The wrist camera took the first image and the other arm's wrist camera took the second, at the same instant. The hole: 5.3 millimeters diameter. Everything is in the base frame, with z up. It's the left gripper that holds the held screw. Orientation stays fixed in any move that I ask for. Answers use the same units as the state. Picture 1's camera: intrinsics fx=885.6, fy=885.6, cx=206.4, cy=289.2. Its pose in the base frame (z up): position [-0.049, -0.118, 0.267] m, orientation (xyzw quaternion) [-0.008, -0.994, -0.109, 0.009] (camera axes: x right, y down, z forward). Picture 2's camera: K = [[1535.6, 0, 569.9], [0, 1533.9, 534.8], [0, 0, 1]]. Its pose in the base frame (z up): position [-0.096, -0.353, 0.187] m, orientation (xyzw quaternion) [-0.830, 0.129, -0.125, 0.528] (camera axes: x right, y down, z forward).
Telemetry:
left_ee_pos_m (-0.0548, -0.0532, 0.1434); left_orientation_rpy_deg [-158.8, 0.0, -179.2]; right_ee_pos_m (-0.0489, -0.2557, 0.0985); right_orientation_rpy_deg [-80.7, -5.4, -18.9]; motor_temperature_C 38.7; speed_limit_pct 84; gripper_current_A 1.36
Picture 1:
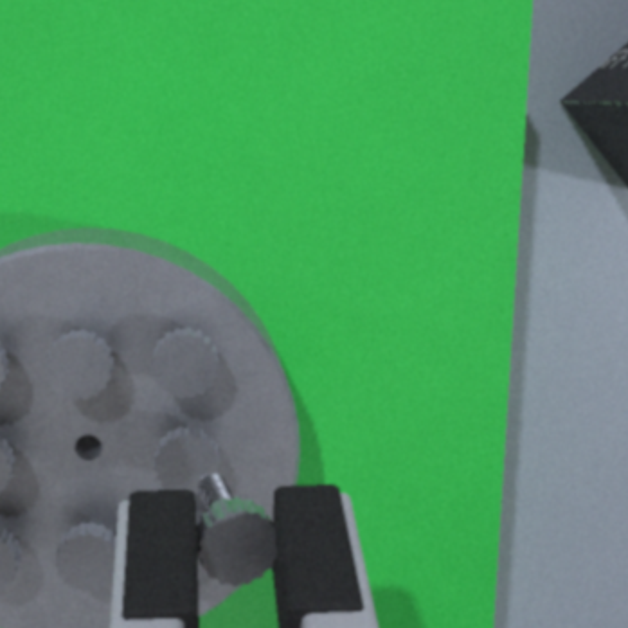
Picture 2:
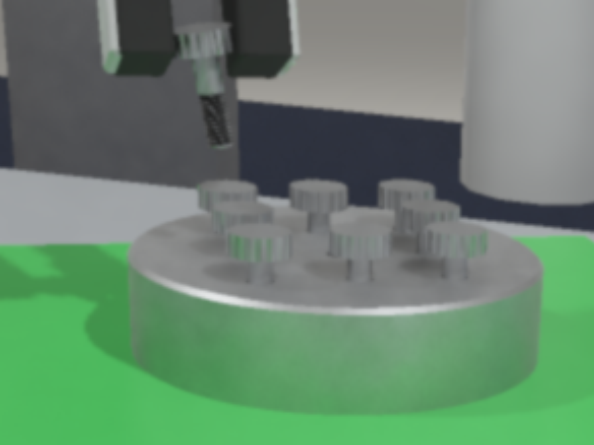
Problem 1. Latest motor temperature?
38.7 C
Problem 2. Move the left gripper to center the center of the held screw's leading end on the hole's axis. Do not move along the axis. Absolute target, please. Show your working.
Now at (-0.0548, -0.0532, 0.1434)
Move by (0.0231, 0.0018, 0.0000)
x: -0.0548 + 0.0231 = -0.0317
y: -0.0532 + 0.0018 = -0.0514
z: 0.1434 + 0.0000 = 0.1434
Answer: (-0.0317, -0.0514, 0.1434)
